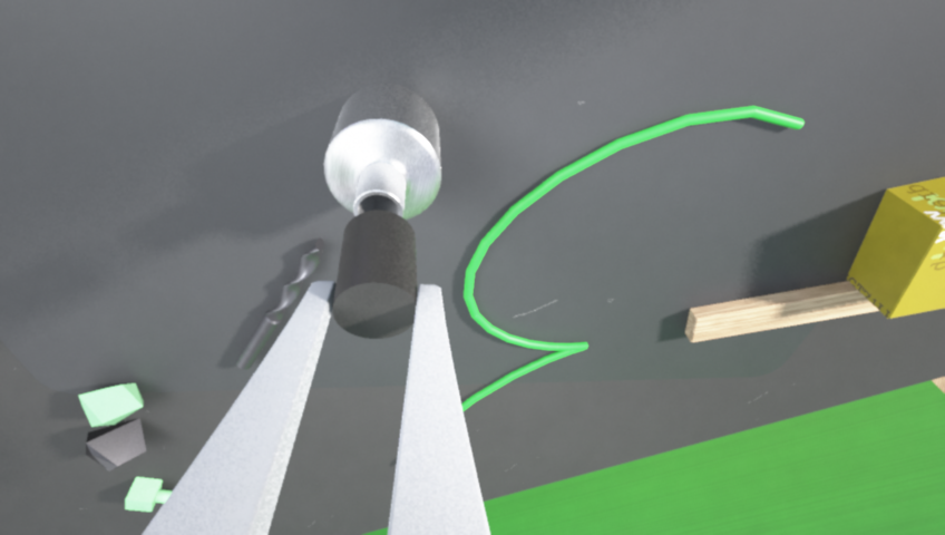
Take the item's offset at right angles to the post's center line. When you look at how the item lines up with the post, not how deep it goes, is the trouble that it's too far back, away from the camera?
No
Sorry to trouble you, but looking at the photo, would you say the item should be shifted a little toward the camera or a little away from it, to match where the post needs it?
away
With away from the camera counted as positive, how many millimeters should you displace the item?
0.7 mm
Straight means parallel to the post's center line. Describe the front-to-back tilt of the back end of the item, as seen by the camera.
Leaning away from the camera
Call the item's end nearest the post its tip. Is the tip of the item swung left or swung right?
It's swung left.
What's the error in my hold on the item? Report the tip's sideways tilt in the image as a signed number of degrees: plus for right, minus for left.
-2°
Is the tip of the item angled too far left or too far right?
Too far left
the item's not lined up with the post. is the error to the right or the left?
to the right
